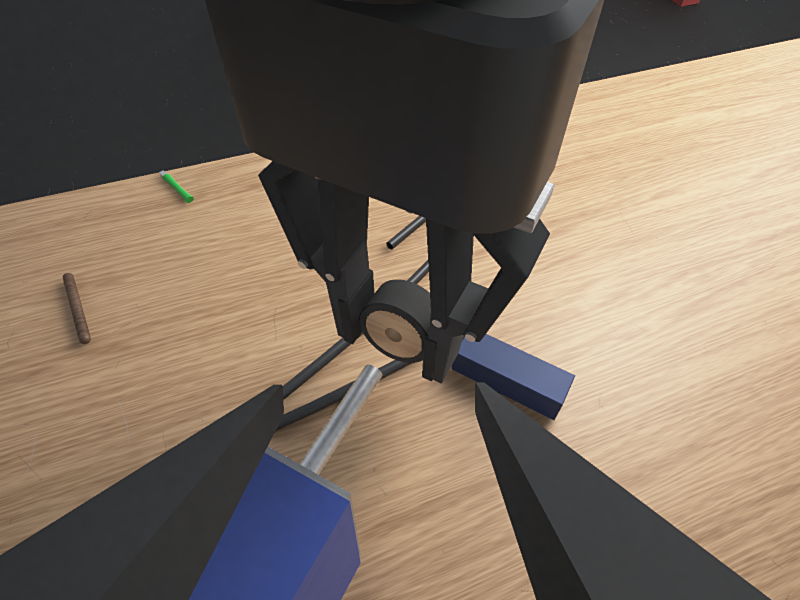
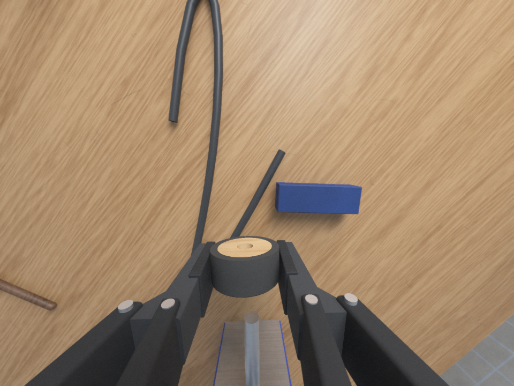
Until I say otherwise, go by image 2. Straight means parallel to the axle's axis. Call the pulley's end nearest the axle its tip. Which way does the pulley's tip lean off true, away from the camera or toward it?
Toward

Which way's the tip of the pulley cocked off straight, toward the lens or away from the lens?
Toward

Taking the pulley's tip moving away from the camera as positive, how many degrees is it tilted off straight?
-5.1°

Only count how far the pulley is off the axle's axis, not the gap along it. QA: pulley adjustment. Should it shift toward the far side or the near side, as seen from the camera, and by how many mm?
Near side, 3.7 mm

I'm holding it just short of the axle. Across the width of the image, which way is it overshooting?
To the left.

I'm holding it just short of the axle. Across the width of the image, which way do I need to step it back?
To the right.

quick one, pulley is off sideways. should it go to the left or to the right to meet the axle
to the right
